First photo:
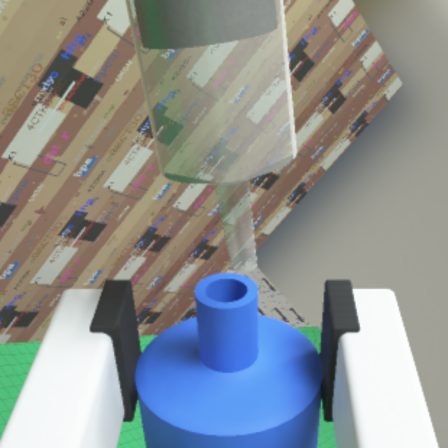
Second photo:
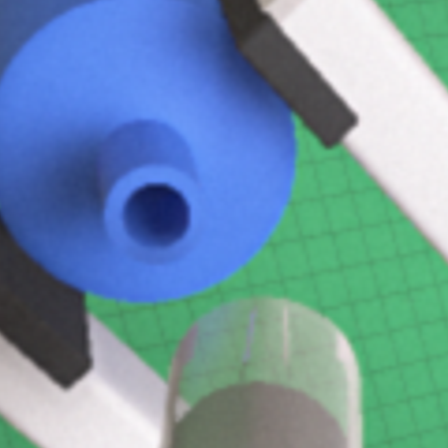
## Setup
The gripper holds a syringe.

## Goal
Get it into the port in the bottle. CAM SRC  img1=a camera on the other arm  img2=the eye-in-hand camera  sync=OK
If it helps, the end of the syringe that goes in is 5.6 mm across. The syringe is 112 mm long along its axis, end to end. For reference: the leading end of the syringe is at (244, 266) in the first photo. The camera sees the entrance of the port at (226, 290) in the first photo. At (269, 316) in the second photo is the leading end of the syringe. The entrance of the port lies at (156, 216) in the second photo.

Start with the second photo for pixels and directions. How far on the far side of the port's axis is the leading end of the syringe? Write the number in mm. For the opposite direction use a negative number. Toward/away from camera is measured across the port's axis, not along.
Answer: +10
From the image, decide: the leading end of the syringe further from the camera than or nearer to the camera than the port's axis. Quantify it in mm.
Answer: Further, 10 mm
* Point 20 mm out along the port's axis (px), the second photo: (171, 282)
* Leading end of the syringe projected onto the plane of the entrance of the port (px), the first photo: (245, 331)
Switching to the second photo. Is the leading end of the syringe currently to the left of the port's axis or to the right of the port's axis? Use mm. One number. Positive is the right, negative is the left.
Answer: +10
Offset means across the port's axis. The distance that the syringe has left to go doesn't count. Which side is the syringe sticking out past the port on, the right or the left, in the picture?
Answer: right
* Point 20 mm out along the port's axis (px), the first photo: (222, 199)
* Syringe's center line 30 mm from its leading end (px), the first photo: (217, 84)
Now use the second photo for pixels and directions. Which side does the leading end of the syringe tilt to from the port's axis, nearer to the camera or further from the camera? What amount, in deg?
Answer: Further, 3 deg
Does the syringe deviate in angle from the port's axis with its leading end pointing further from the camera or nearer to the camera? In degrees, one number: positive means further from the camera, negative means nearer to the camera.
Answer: +3
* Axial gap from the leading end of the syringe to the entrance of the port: 14 mm
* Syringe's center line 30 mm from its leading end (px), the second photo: (261, 435)
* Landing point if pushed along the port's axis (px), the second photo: (254, 268)
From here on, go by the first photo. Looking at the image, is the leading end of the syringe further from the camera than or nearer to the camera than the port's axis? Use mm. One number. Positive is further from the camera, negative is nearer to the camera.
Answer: -14
